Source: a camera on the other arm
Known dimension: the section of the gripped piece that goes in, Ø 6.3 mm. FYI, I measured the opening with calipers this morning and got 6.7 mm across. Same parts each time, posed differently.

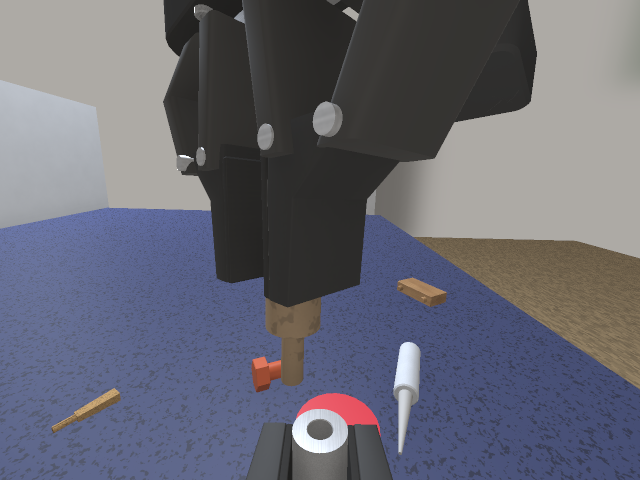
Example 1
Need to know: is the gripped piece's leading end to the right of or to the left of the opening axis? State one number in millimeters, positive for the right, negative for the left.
-7.8
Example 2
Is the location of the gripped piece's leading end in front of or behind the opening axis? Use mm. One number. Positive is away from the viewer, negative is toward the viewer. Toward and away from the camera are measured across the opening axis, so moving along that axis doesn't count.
6.7
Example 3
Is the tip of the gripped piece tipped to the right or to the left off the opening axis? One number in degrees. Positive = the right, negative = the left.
-1
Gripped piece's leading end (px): (292, 379)
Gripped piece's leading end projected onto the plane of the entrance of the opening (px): (292, 411)
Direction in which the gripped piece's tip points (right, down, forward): [-0.03, 0.99, 0.14]

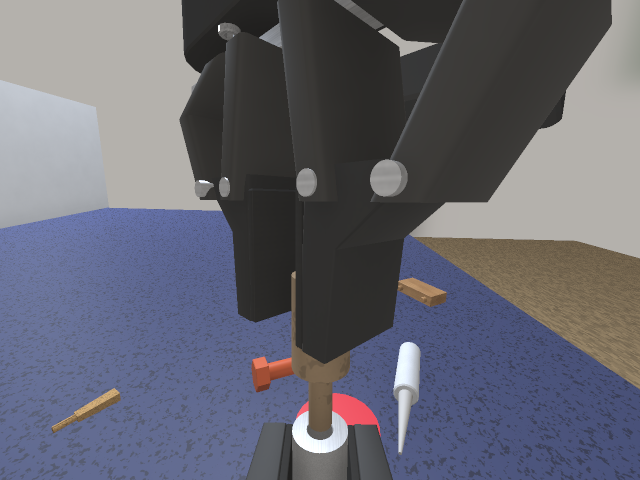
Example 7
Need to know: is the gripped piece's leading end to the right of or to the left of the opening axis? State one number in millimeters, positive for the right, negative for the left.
0.0
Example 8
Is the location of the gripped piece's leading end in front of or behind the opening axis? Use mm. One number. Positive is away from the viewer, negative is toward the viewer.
0.0
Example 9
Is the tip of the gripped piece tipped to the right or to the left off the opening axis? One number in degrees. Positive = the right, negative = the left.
0
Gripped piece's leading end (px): (320, 422)
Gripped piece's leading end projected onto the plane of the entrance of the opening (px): (320, 428)
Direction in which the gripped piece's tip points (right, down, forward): [-0.01, 0.99, 0.12]

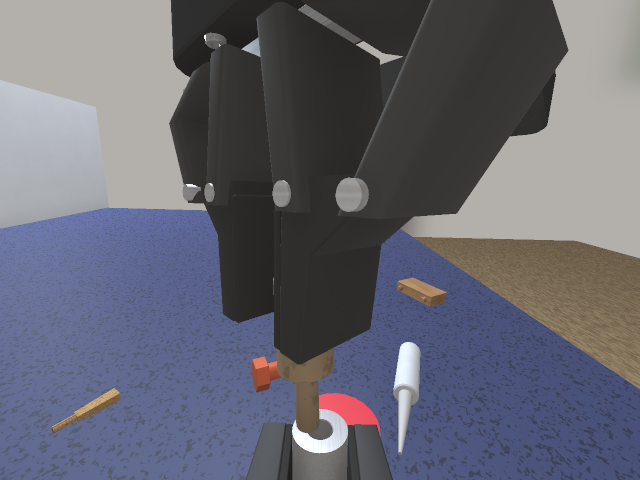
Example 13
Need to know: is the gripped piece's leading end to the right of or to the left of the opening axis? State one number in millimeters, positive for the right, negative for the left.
-3.3
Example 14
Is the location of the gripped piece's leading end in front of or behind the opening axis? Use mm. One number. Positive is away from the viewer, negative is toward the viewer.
1.1
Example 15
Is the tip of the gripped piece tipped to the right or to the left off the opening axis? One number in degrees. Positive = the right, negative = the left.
2
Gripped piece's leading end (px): (308, 424)
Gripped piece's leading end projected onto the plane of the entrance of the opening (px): (308, 425)
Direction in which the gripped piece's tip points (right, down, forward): [0.04, 1.00, 0.07]

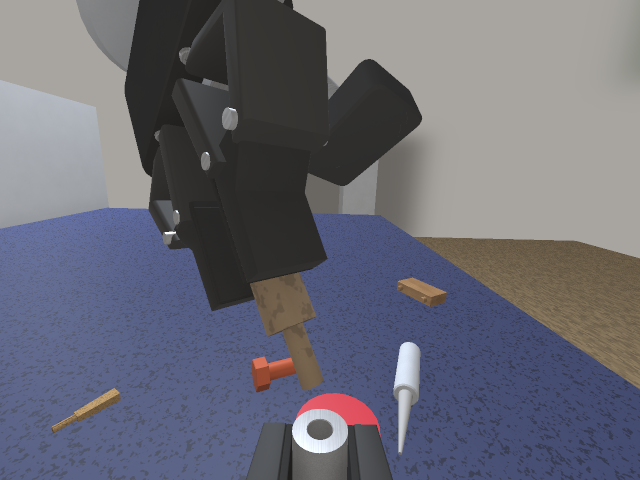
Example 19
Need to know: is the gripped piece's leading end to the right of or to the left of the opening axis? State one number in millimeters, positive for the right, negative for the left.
-1.9
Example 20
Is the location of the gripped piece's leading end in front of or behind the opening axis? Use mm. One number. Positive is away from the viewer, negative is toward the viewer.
2.6
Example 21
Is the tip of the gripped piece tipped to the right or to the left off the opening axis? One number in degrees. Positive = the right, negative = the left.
22
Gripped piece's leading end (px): (313, 385)
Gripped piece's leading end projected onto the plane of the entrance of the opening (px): (313, 421)
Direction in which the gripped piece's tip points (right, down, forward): [0.37, 0.88, -0.28]

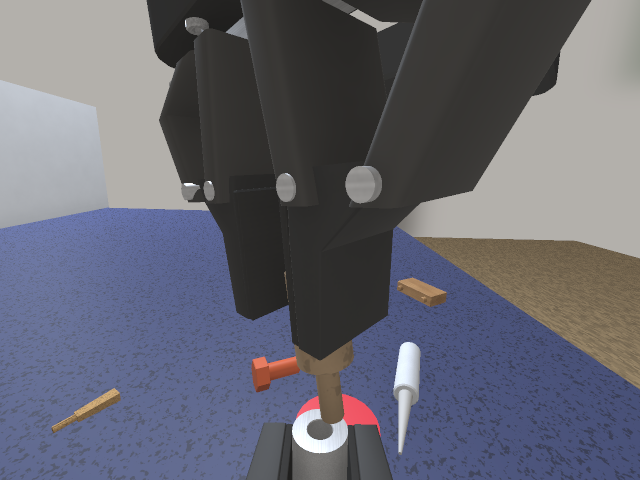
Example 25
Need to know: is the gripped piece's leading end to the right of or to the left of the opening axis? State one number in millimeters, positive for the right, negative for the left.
3.3
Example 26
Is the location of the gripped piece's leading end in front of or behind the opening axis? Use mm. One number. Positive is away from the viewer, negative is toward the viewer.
1.0
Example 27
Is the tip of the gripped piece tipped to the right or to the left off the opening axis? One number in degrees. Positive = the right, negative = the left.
8
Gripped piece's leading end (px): (332, 415)
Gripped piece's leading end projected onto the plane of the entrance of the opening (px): (332, 426)
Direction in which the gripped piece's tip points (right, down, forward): [0.12, 0.99, 0.10]

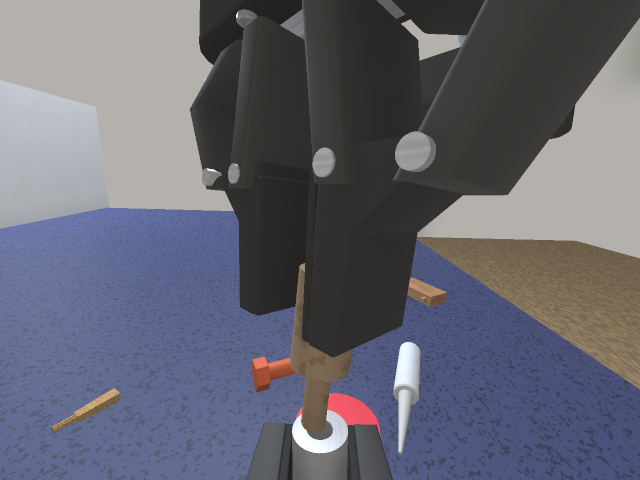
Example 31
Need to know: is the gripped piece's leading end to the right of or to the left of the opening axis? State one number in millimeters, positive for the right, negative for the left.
-1.8
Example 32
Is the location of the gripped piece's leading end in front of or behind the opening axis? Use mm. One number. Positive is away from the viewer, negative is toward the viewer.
-2.6
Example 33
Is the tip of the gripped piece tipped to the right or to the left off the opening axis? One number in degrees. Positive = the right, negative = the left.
-6
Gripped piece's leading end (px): (313, 423)
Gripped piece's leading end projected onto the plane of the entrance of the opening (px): (313, 436)
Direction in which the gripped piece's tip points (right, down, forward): [-0.10, 0.99, 0.11]

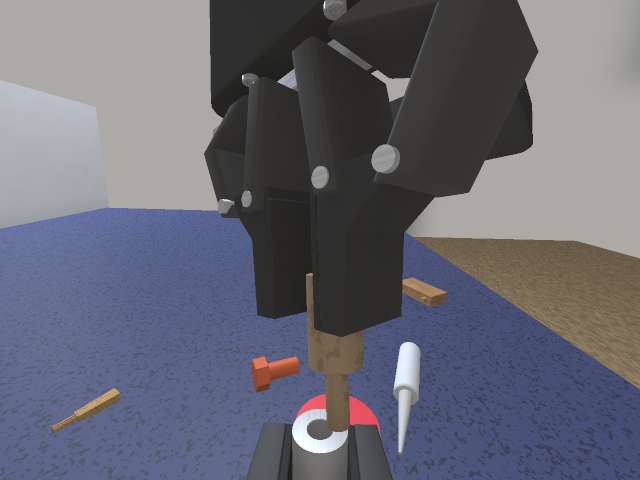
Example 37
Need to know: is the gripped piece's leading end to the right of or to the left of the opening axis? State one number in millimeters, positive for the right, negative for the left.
4.9
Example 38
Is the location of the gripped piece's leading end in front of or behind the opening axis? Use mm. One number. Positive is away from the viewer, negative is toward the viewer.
0.8
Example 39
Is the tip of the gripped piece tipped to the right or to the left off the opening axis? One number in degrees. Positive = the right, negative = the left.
3
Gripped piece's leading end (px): (338, 425)
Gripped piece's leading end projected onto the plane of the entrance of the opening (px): (338, 427)
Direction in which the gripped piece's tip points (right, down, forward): [0.03, 1.00, -0.06]

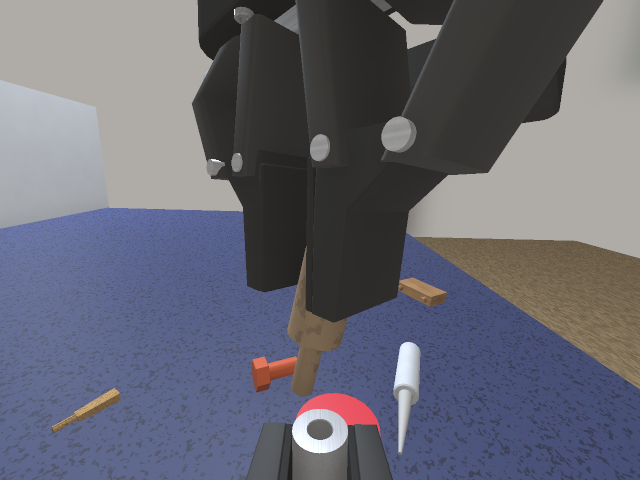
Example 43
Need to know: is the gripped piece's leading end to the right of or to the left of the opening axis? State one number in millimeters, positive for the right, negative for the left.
-5.1
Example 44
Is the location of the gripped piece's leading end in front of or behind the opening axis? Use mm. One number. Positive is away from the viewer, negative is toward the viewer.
5.1
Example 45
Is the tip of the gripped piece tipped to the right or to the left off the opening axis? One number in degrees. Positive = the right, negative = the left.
-12
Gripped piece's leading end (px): (301, 388)
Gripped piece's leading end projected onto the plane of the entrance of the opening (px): (301, 414)
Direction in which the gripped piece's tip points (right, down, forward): [-0.22, 0.97, 0.14]
